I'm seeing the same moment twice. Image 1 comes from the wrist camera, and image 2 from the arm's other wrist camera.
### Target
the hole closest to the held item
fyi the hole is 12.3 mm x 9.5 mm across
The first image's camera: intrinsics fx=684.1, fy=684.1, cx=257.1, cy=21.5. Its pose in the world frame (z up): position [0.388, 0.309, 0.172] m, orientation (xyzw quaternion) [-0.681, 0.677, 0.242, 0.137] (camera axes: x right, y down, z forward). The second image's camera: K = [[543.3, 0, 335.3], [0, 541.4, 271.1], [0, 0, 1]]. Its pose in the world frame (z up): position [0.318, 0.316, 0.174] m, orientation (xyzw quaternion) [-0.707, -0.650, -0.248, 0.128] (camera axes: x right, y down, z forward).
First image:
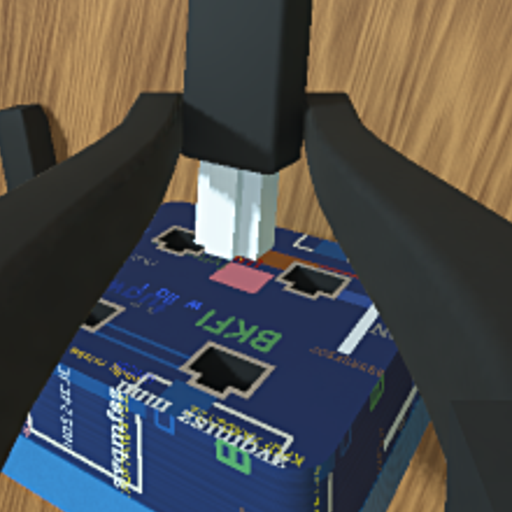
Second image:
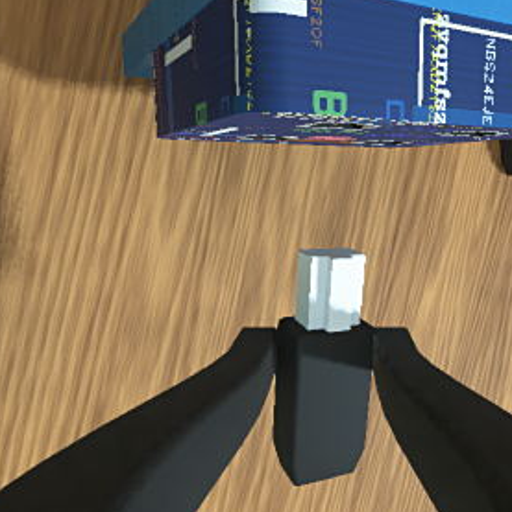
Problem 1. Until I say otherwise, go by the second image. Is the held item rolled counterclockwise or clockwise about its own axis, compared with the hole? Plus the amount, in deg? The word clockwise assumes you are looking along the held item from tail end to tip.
4° counterclockwise
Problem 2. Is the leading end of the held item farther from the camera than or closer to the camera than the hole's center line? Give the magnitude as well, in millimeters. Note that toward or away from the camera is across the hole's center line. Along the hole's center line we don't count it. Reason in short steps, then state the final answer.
The second image: tip at (331, 251), hole at (339, 126)
The first image: tip at (234, 245), hole at (227, 368)
Let g be the gap along the axis, d the offset away from the second image's camera, and s the offset to the right in the second image
s ≈ -1.5 mm
In the second image it looks 24.3 mm out along the axis: 1.0 g + 0.1 d = 24.3
In the first image it looks 18.4 mm out along the axis: 0.81 g + 0.59 d + 0.03 s = 18.4
Solving: g = 24.5 mm, d = -2.4 mm
Answer: 2.4 mm closer
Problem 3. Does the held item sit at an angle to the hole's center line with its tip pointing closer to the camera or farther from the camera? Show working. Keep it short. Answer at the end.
If it were straight, the held item would be seen about 97° from end-on
It's seen about 103° from end-on
Its tail end leans 103 - 97 = 6° farther from the camera, so its tip points closer to the camera
Answer: Closer
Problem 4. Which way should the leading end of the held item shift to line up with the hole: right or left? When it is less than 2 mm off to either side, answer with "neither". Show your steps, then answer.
Tip at (331, 251), hole at (339, 126)
Gap along the axis ≈ 24.6 mm
Pushed straight in, it lands at (331, 124)
Its miss has a component of 7.7 px left
Scale that way ≈ 5.16 px/mm
Offset = 7.7 / 5.16 = 1.5 mm
Answer: neither
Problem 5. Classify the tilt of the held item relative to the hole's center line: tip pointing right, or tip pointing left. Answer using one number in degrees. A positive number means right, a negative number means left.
4
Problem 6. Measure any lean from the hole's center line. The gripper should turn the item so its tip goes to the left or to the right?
So the tip goes to the left.
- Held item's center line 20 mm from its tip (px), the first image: (242, 129)
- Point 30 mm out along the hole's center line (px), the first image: (225, 209)
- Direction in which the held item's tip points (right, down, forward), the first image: [-0.07, 0.99, 0.08]
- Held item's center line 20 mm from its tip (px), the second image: (325, 344)
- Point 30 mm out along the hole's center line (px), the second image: (339, 276)
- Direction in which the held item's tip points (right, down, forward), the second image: [0.07, -0.97, -0.25]
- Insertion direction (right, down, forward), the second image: [0.00, -0.99, -0.16]
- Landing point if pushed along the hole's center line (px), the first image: (235, 377)
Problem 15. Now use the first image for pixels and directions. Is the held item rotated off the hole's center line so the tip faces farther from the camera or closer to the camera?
Closer
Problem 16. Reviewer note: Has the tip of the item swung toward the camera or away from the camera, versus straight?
The tip has swung 5° toward the camera.
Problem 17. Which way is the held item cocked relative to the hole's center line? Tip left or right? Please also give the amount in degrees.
4° left
